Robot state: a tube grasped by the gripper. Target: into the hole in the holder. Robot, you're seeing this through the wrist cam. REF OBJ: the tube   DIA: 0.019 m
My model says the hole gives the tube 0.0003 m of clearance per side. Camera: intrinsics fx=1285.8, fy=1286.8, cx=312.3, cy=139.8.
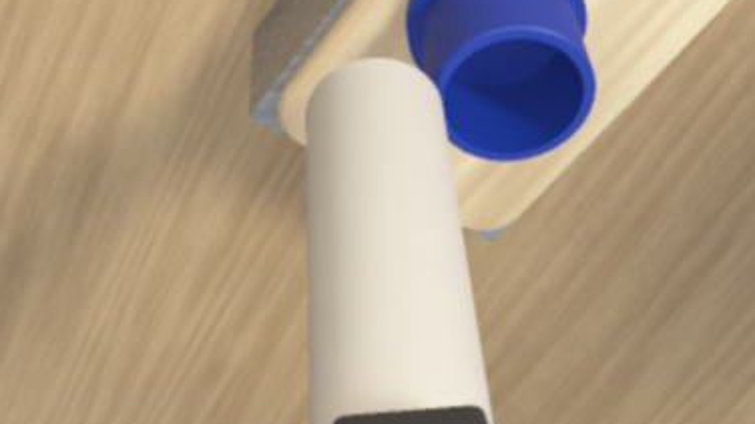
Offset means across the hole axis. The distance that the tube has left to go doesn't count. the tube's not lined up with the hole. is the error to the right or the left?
to the left

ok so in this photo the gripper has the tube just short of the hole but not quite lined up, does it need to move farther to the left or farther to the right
farther to the right
